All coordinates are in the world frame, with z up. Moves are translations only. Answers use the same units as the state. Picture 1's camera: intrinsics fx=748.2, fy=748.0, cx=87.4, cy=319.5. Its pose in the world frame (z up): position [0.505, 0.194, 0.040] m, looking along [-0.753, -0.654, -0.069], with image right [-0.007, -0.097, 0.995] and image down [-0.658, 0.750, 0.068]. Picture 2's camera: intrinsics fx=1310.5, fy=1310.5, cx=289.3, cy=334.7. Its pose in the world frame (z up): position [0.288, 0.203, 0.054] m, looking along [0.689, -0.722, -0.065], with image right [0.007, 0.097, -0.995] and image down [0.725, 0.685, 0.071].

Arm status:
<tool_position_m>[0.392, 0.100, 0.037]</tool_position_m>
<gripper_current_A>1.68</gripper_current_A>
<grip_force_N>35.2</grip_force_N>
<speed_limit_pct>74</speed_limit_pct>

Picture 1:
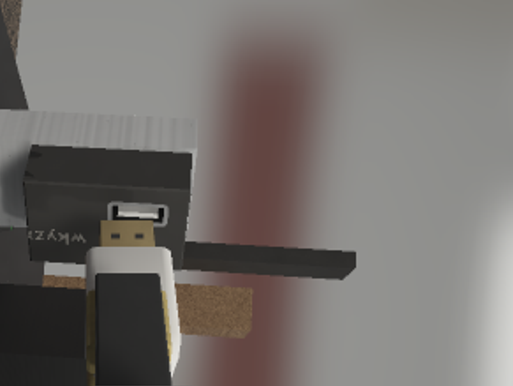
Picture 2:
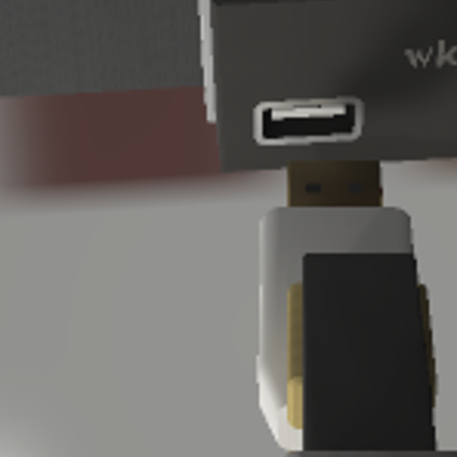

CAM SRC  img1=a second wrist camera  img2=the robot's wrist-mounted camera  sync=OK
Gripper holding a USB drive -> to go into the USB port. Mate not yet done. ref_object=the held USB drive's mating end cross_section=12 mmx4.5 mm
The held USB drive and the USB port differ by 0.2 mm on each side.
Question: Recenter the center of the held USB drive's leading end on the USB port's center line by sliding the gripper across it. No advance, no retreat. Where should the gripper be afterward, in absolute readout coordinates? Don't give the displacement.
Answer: [0.389, 0.100, 0.039]
